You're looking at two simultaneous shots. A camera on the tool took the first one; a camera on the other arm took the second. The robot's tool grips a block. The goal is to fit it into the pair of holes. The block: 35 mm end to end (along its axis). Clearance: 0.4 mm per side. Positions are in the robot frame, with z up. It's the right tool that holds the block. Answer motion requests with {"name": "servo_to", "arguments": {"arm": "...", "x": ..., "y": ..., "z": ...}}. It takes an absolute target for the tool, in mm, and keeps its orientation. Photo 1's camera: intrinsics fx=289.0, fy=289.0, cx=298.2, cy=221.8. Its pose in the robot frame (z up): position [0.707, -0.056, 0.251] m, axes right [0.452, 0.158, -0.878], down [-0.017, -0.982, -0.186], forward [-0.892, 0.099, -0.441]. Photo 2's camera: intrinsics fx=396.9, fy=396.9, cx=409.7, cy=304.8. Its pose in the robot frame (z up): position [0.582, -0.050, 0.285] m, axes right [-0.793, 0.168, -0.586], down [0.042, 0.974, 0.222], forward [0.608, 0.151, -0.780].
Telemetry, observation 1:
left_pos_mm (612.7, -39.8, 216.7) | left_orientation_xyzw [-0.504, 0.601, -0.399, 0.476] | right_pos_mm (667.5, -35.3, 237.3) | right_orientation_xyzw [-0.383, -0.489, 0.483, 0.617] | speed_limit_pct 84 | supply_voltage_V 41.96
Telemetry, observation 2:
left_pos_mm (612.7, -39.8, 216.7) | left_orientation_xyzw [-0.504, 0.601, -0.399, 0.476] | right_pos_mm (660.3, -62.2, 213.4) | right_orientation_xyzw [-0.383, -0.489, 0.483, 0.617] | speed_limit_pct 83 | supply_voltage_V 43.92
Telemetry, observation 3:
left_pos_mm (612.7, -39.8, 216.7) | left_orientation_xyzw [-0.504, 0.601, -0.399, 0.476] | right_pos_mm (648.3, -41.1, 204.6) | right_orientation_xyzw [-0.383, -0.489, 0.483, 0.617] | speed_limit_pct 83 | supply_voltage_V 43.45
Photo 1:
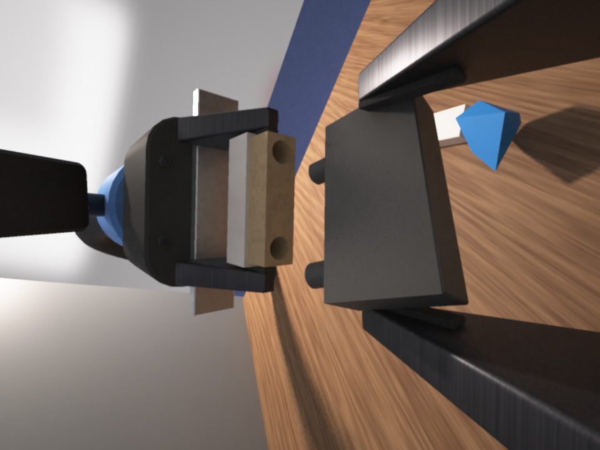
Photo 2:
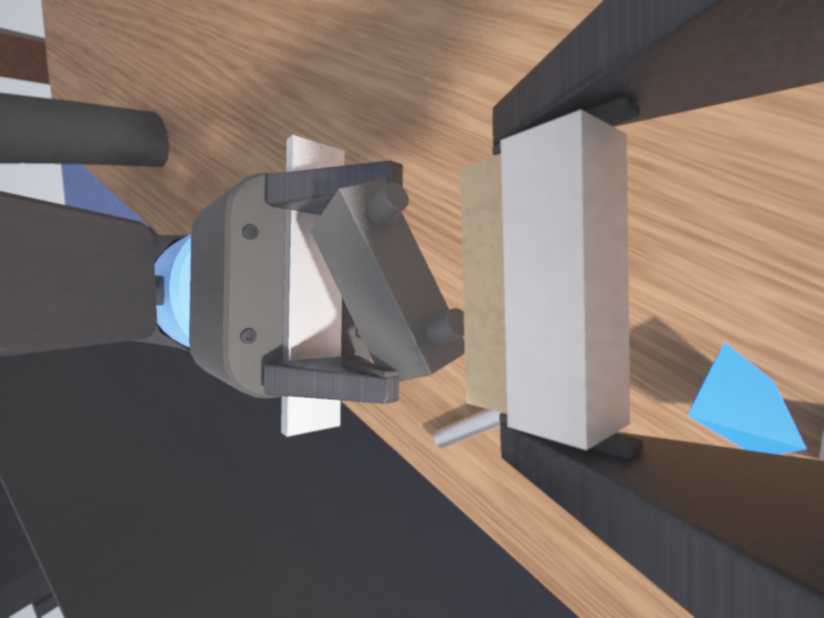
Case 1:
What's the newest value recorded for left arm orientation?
[-0.504, 0.601, -0.399, 0.476]
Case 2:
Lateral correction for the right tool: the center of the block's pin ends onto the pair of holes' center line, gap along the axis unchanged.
{"name": "servo_to", "arguments": {"arm": "right", "x": 648.6, "y": -34.5, "z": 205.9}}
